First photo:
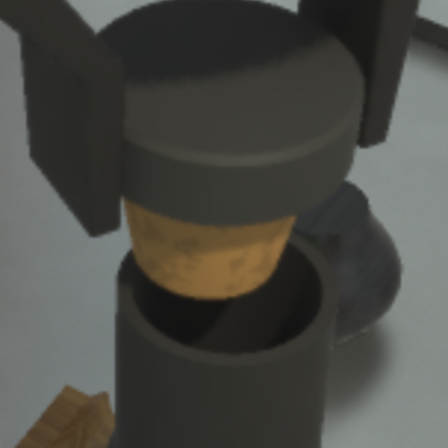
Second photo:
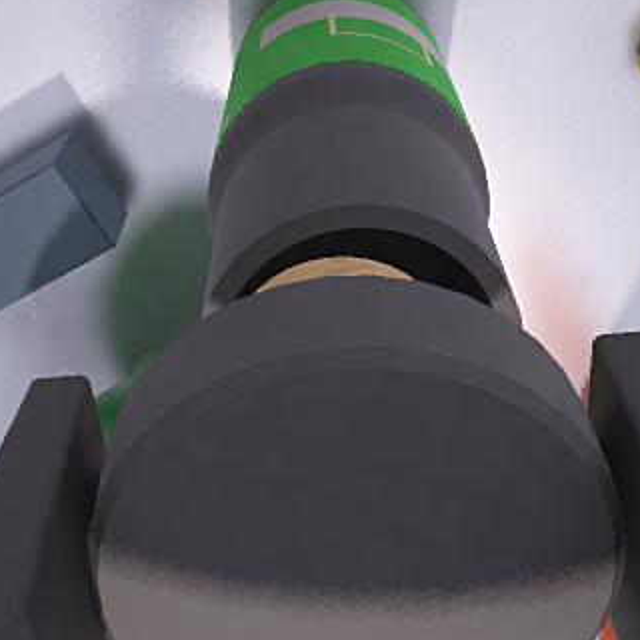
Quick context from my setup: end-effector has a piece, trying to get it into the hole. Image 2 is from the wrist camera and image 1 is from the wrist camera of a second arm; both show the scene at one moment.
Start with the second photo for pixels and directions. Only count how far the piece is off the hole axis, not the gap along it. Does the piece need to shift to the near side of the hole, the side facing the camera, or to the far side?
far
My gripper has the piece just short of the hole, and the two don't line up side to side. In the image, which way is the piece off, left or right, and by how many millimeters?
Left, 2.0 mm
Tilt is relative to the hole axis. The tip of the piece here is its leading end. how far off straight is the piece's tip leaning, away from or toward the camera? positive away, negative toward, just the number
-2°
